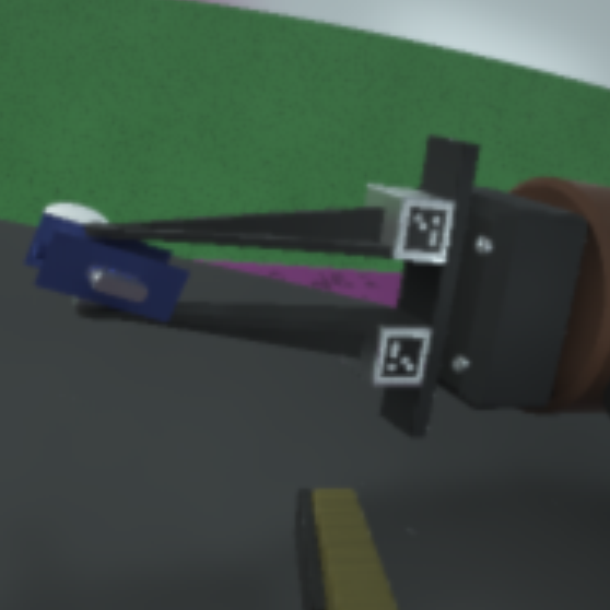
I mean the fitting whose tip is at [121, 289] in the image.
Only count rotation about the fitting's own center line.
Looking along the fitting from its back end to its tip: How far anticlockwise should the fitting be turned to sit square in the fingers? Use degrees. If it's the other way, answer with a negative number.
-15

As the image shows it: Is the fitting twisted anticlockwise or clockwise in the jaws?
Clockwise

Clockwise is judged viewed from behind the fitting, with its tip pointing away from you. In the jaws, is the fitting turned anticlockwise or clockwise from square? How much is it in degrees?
Anticlockwise, 15°
